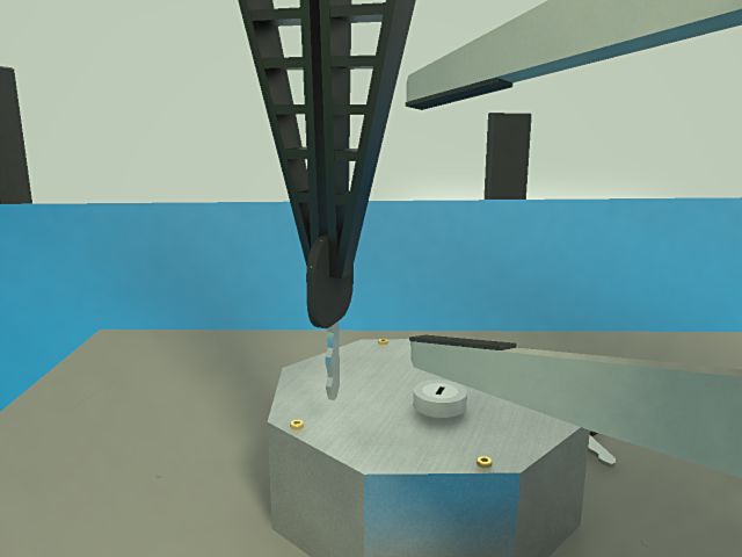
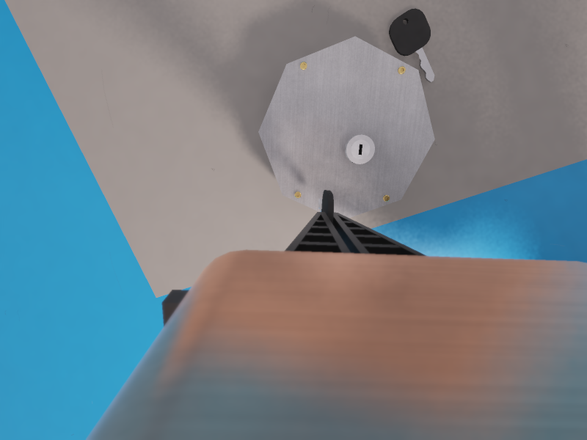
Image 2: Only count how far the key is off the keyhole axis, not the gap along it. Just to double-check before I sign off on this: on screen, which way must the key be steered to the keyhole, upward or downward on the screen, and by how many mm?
Upward, 34 mm
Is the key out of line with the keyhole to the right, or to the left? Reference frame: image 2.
left
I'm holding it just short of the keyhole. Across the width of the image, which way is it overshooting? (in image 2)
To the left.
